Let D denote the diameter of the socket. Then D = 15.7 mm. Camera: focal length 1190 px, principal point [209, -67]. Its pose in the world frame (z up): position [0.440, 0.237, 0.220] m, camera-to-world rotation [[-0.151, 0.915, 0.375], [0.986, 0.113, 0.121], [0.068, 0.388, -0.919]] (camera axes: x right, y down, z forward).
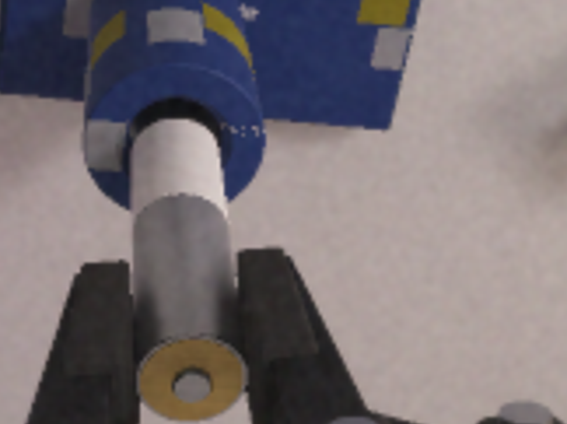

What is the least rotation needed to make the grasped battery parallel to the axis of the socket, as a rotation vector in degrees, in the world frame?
[0, 0, 0]
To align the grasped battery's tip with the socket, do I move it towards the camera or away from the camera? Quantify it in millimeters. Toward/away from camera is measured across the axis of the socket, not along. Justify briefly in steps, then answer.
Leading end at [174, 154], socket at [174, 145]
Gap along the axis ≈ 0.1 mm
Pushed straight in, it lands at [174, 154]
Its miss has a component of 9.0 px away from the camera
Scale that way ≈ 5.24 px/mm
Offset = 9.0 / 5.24 = 1.7 mm
So: Towards, 1.7 mm
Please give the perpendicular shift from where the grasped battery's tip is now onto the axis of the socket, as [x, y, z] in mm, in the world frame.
[-1.7, -0.3, 0.0]
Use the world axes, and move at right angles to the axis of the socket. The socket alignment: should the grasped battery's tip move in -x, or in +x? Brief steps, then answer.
Move right ≈ 0.1 mm, along [-0.20, 0.98, 0.00]
Move away from the camera ≈ -1.7 mm, along [0.98, 0.20, 0.00]
x: 0.1 × -0.2 + -1.7 × 0.98 = -1.7 mm
So: -x
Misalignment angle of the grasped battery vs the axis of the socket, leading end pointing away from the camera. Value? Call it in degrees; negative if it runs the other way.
0
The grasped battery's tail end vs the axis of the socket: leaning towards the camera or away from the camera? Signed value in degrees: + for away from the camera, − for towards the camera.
0
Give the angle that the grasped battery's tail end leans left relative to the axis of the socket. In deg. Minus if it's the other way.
0
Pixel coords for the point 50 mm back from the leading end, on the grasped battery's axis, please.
[191, 380]
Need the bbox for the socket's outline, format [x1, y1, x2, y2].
[126, 103, 222, 185]
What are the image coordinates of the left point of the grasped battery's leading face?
[131, 158]
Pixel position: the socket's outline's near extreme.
[171, 103]
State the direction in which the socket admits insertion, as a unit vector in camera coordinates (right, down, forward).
[-0.07, -0.39, 0.92]
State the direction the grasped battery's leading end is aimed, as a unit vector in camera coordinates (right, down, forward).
[-0.07, -0.39, 0.92]
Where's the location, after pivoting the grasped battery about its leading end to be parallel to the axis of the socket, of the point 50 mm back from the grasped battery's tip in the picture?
[191, 380]
